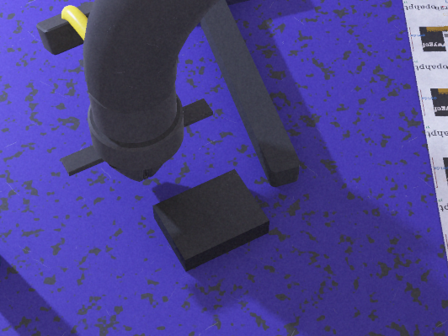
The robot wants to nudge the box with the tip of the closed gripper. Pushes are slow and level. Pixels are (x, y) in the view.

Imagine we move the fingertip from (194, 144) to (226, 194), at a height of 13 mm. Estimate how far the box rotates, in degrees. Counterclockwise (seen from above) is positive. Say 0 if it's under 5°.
-18
